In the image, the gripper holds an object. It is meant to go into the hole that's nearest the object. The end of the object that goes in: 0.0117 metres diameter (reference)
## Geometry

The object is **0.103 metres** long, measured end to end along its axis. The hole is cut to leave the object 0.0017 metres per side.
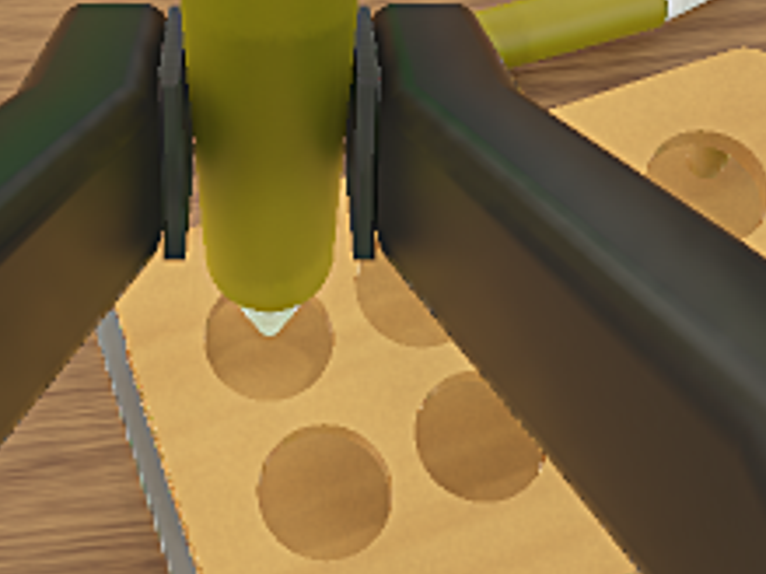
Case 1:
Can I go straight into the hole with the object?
Yes. It's lined up and straight, so push it straight in.
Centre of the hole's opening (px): (268, 337)
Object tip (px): (269, 325)
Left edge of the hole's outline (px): (203, 337)
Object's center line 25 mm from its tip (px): (269, 247)
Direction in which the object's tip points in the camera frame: [0.00, 0.45, 0.89]
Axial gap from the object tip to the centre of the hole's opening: 0.43 cm
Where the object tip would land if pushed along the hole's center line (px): (269, 337)
